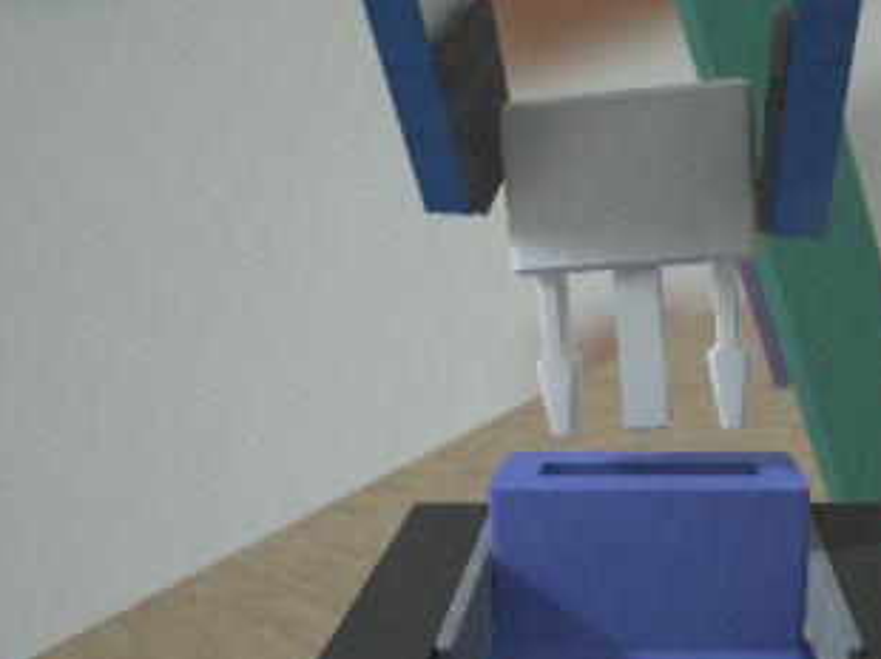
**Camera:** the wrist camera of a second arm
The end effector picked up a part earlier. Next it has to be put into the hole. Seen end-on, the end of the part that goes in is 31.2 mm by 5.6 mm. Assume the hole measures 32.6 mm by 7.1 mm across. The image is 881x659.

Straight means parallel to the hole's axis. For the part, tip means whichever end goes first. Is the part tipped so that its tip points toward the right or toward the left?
Its tip points toward the right.
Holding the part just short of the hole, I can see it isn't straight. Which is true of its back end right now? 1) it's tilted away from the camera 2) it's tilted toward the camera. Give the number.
1
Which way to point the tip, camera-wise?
Away from the camera.
